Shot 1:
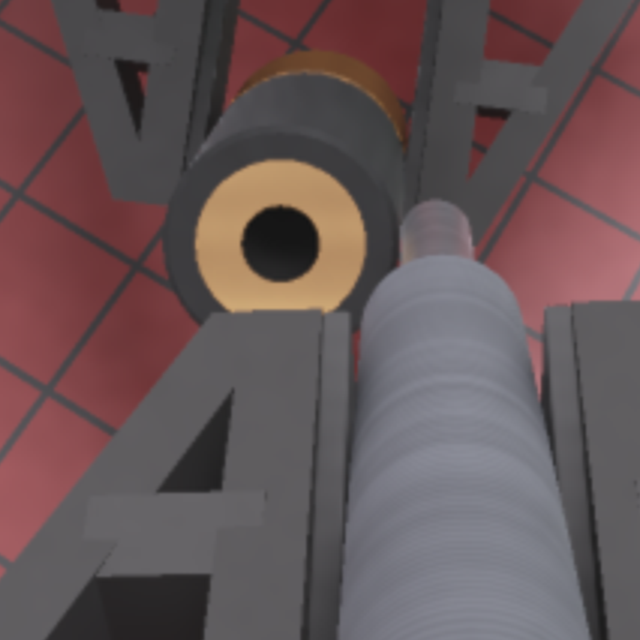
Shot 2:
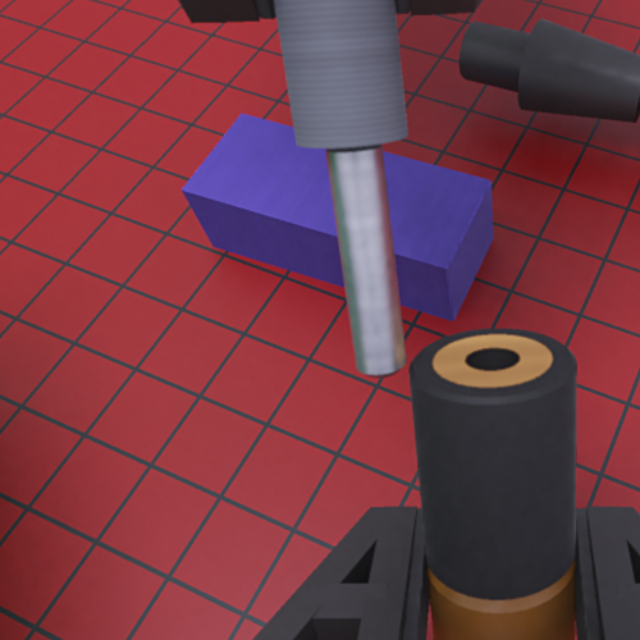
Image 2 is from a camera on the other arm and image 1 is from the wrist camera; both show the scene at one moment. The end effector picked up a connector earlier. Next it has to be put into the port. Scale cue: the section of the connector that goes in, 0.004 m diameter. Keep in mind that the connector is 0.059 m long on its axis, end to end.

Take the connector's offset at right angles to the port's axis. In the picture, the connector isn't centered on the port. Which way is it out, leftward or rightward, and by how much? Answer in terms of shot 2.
Leftward, 8.9 mm
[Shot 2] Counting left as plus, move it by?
-8.9 mm
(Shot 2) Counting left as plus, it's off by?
8.9 mm
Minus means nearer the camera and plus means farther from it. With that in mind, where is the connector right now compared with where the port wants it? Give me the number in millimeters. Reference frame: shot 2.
-0.9 mm
